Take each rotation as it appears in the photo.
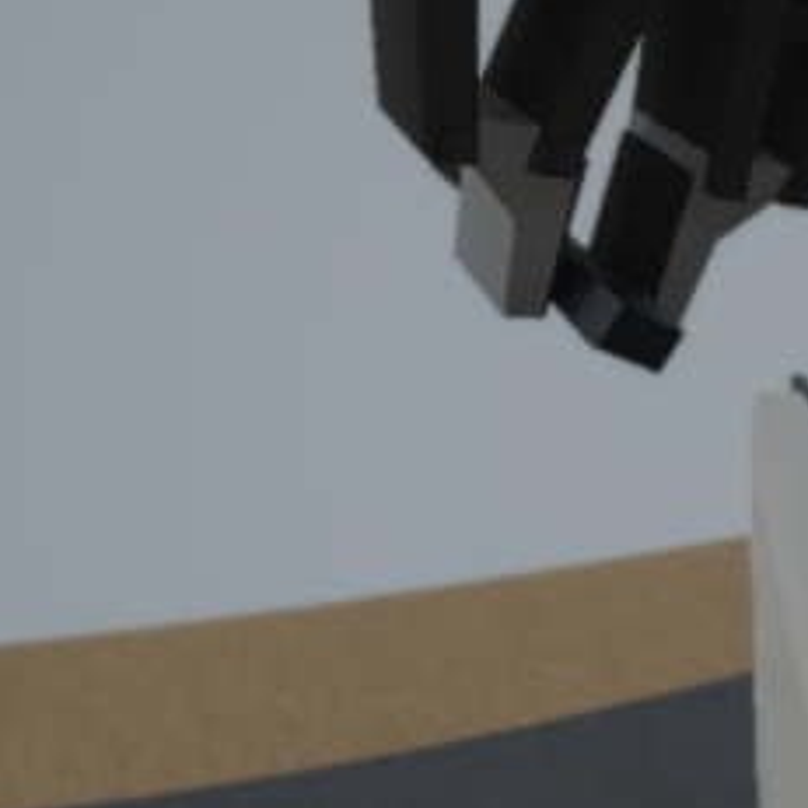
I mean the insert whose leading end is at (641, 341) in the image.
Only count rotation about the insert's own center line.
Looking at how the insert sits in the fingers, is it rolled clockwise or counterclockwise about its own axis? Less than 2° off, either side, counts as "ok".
clockwise
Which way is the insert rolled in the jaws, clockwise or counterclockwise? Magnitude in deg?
18° clockwise
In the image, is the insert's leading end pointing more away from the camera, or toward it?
toward
